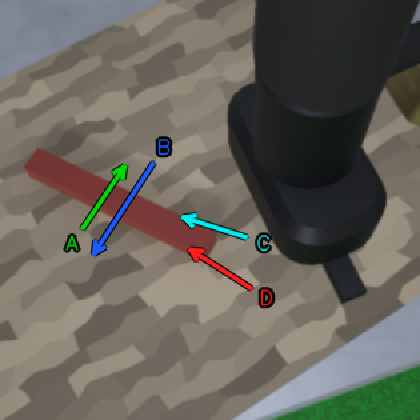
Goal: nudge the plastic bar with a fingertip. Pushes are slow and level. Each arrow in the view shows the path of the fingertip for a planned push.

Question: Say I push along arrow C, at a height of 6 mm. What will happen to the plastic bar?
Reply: It slides along with almost no turn.
